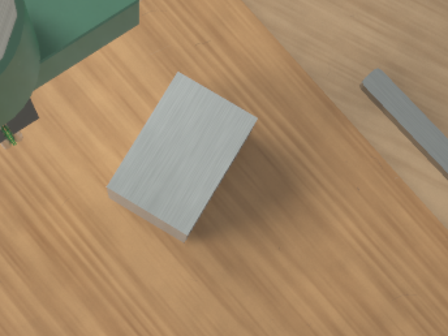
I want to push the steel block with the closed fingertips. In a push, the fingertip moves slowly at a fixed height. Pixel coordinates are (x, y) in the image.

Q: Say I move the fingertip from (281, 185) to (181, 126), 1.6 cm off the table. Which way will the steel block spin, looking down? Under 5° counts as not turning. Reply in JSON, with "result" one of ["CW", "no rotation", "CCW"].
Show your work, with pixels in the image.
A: In the image, it goes mostly left.
The center of mass is at (181, 159).
The push's line passes above the center of mass.
Pushing left, above the center of mass, turns it counterclockwise.
Answer: {"result": "CCW"}
